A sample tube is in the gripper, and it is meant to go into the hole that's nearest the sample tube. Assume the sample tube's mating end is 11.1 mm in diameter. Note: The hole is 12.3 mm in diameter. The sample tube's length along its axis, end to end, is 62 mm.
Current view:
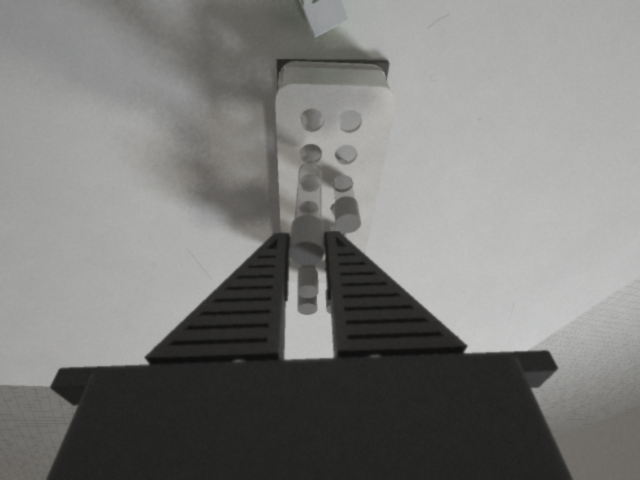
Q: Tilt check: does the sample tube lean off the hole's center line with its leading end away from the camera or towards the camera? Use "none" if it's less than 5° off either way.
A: none
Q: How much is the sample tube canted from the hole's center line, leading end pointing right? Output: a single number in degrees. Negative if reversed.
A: 3
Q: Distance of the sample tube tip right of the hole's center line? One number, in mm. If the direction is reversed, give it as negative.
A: -0.1
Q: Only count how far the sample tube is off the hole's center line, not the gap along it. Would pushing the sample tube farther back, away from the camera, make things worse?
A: No
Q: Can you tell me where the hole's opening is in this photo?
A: [310, 154]
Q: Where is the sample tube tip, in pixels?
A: [310, 160]
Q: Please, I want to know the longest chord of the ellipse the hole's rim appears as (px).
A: 23 px
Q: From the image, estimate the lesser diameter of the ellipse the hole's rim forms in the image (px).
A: 20 px
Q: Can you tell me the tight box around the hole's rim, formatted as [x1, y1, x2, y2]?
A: [299, 143, 322, 163]
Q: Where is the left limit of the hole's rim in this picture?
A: [299, 154]
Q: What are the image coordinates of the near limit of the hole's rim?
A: [310, 143]
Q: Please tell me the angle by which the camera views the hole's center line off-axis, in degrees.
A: 31°
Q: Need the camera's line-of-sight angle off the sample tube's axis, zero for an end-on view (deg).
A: 33°
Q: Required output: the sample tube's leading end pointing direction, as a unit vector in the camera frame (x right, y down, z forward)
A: [0.01, -0.72, 0.69]
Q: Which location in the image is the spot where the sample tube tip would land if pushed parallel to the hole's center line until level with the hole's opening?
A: [310, 145]
